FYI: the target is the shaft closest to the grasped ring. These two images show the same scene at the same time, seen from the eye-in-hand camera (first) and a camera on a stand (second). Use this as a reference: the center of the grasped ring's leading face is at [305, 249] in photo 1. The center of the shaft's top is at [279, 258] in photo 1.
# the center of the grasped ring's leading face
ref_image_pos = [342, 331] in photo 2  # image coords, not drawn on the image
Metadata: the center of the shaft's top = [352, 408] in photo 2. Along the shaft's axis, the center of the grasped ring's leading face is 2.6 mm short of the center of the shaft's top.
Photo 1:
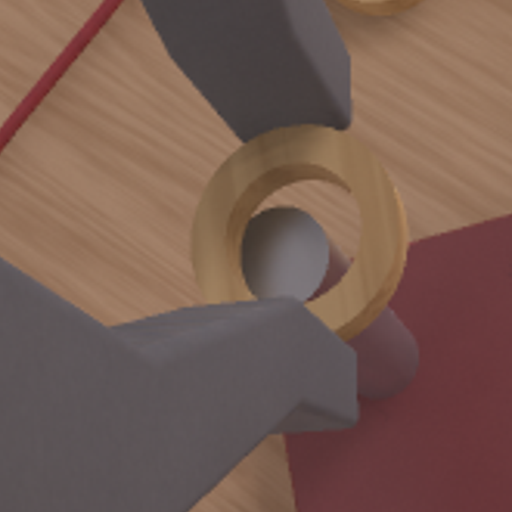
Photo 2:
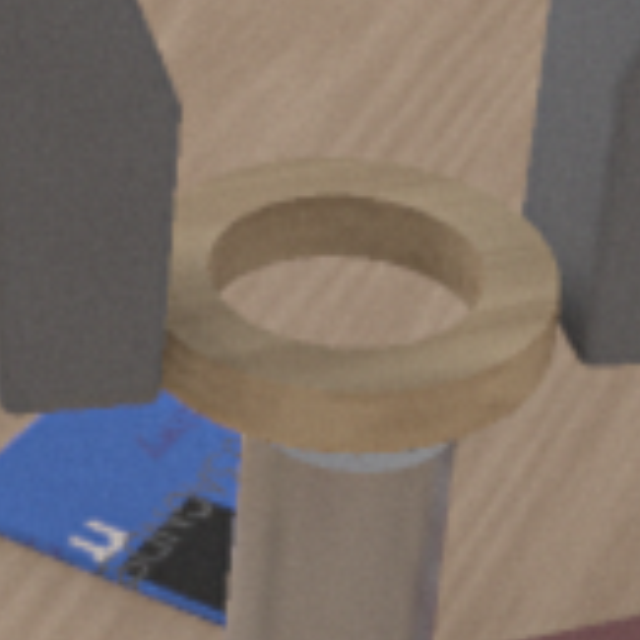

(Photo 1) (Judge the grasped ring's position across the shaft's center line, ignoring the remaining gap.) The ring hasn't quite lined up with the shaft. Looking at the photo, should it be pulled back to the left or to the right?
It should be pulled back to the left.
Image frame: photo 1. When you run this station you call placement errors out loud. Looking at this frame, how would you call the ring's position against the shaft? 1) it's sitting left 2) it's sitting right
2
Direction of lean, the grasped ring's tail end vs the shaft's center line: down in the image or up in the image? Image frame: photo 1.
Up
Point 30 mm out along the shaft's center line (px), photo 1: [169, 149]
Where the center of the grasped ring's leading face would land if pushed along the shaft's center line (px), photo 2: [338, 367]
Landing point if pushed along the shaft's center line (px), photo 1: [312, 256]
